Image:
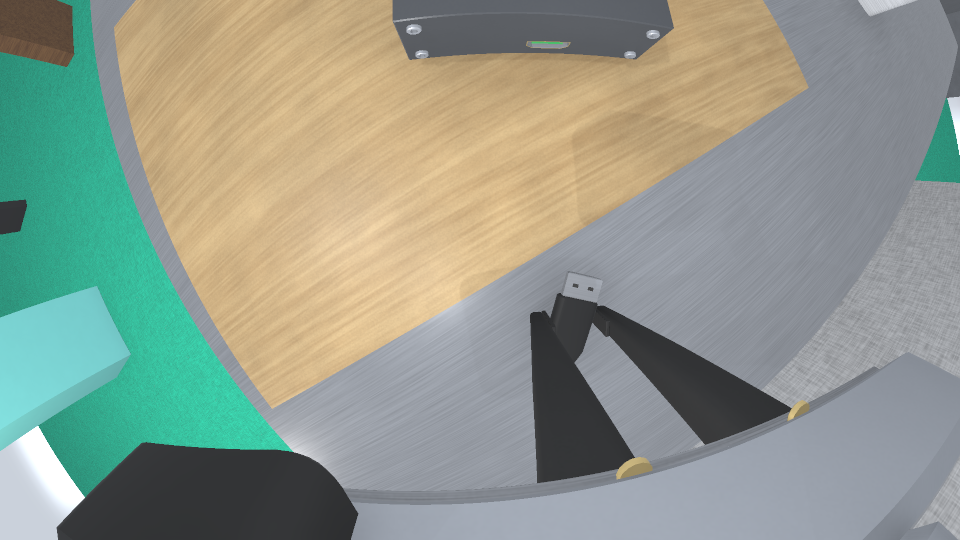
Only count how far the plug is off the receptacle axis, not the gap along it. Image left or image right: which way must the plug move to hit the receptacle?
Image left
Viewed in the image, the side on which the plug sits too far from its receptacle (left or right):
Right
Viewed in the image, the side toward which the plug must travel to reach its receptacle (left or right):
Left
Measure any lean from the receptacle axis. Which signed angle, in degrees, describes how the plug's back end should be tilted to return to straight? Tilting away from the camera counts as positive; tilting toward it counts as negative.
+5°
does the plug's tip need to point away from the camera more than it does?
no
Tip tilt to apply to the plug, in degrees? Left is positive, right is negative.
+16°
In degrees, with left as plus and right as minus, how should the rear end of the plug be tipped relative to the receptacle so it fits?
-16°
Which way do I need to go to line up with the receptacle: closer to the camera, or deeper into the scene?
Closer to the camera.
